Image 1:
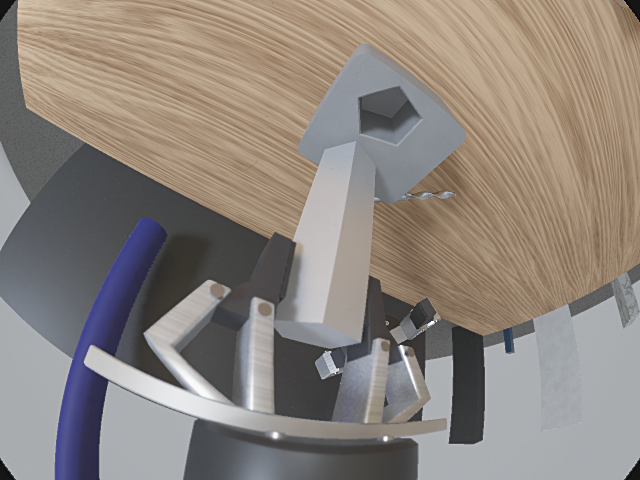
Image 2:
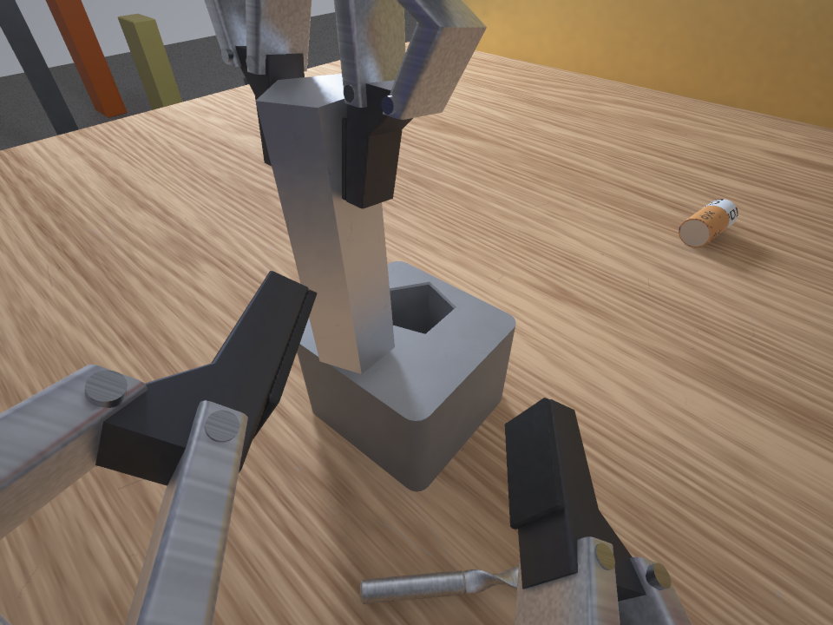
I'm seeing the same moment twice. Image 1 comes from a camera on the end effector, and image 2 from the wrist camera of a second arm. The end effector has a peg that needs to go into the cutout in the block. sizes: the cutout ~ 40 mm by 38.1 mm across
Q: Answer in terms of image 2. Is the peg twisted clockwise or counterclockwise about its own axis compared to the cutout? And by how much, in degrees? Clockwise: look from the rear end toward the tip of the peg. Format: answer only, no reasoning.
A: Clockwise, 1°
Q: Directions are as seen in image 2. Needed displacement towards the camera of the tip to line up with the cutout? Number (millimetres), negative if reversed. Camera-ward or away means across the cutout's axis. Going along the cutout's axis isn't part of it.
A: -29.3
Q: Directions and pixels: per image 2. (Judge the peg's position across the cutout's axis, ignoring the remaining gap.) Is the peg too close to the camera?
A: Yes.
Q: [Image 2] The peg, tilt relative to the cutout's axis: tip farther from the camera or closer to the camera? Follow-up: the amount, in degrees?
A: Closer, 1°
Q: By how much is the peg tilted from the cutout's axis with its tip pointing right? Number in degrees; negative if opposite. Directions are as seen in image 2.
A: +1
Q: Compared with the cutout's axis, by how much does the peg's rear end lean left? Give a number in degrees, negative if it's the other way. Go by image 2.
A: +1
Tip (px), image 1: [348, 163]
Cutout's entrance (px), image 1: [387, 117]
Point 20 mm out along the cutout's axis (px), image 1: [390, 131]
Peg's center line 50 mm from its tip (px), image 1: [338, 214]
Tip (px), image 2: [356, 345]
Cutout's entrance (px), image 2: [415, 305]
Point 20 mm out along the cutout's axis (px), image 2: [414, 276]
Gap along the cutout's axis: 3.0 mm
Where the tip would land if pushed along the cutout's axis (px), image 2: [356, 350]
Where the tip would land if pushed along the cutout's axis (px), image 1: [348, 161]
